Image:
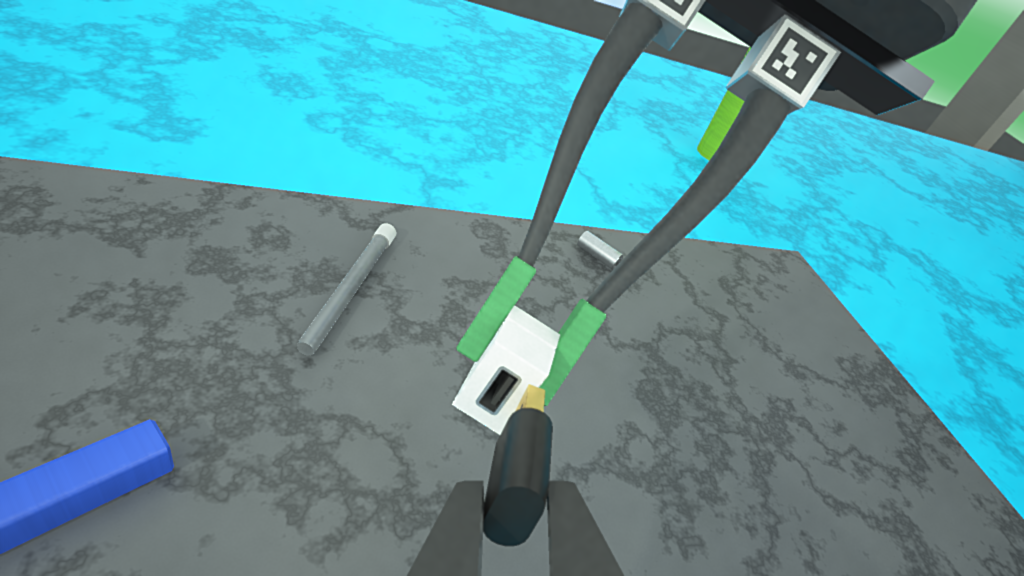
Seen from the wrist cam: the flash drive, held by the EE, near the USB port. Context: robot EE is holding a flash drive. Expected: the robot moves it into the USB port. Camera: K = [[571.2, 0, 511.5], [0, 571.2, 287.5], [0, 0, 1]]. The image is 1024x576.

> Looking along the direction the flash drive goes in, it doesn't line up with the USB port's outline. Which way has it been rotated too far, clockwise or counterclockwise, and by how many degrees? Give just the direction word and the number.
counterclockwise 9
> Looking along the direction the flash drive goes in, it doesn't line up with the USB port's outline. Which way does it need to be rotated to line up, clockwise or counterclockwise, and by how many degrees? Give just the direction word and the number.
clockwise 9
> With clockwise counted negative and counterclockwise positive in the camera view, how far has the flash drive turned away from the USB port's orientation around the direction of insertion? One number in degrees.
+9°
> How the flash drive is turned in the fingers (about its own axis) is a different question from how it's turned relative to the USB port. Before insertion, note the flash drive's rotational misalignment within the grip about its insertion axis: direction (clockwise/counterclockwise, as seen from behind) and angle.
Clockwise, 22°
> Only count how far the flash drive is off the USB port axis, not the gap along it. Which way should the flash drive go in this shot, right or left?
It should go left.
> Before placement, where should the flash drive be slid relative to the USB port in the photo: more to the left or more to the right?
It should be slid more to the left.
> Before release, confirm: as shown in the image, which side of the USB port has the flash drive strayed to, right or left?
Right
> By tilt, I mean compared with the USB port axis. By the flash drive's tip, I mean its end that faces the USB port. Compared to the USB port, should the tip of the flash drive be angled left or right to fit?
Right.
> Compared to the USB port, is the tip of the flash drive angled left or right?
Left.
